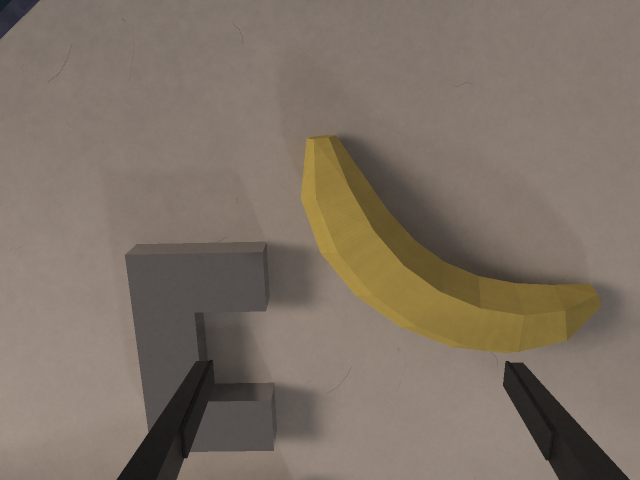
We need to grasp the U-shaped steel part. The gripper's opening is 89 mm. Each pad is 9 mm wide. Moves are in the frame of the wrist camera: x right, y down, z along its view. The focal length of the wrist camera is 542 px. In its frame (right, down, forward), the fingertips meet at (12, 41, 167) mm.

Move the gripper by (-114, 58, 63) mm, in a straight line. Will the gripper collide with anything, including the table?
No.

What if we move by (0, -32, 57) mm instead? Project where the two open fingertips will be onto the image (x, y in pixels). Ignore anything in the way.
(241, 261) and (456, 261)
